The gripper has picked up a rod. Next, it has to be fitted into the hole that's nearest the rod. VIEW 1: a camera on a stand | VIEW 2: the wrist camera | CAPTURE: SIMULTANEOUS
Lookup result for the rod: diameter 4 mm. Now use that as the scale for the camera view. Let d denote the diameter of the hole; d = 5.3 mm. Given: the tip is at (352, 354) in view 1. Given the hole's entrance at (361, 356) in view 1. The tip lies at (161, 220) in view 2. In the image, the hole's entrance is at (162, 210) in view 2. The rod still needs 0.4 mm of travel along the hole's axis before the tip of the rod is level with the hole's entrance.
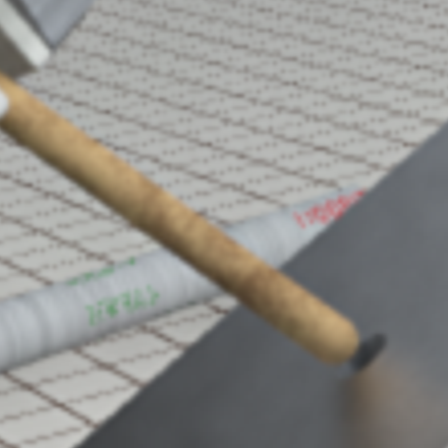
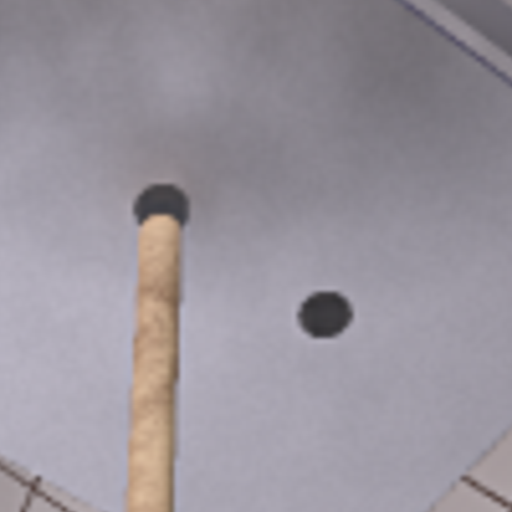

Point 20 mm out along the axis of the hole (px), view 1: (211, 181)
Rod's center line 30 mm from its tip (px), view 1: (63, 146)
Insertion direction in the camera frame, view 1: [0.62, 0.73, 0.28]
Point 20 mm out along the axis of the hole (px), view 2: (155, 316)
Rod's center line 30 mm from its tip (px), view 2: (149, 501)
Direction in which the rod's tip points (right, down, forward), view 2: [0.04, -0.89, 0.45]
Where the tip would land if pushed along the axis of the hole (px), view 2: (161, 218)
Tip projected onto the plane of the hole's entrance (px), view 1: (355, 357)

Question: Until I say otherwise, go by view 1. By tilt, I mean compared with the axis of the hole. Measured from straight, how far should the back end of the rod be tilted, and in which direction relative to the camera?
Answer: 21°, toward the camera

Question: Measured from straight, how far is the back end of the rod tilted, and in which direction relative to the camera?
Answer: 21°, away from the camera

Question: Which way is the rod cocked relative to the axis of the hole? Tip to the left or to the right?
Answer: Right

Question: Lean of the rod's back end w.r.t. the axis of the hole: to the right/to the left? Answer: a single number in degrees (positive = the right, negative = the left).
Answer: -14

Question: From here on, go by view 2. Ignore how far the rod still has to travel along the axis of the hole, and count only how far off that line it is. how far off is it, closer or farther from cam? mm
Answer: farther, 0.9 mm

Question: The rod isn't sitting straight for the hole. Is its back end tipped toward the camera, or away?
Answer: Away

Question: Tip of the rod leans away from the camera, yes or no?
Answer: No
